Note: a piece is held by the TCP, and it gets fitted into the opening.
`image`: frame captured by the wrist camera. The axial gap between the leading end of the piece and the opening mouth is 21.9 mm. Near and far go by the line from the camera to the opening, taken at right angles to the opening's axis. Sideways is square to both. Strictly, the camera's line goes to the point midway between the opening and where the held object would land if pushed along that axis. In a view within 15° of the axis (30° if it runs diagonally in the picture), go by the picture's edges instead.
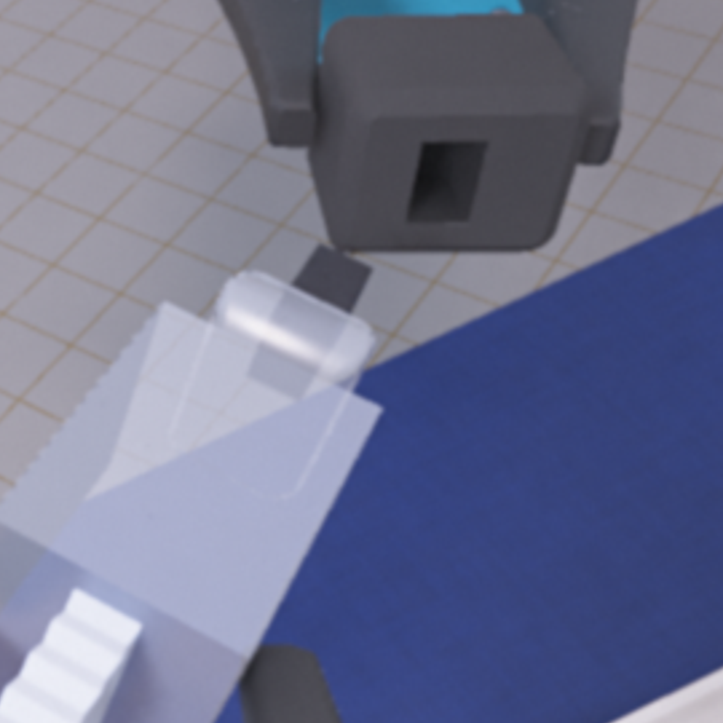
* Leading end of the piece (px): (332, 287)
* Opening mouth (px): (446, 184)
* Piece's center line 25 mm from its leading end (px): (248, 416)
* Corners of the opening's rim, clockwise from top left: (422, 143), (488, 142), (468, 223), (405, 224)
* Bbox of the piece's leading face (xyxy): [293, 243, 372, 329]
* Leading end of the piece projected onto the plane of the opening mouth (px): (306, 189)
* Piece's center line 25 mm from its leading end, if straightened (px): (368, 430)

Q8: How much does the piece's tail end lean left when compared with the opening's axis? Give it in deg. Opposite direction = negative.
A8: 25

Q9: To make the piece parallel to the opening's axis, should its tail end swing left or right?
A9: Right

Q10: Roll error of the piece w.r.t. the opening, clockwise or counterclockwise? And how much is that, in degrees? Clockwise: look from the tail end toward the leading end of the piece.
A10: Clockwise, 13°

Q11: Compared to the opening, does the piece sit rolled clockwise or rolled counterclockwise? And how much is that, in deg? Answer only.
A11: Clockwise, 13°
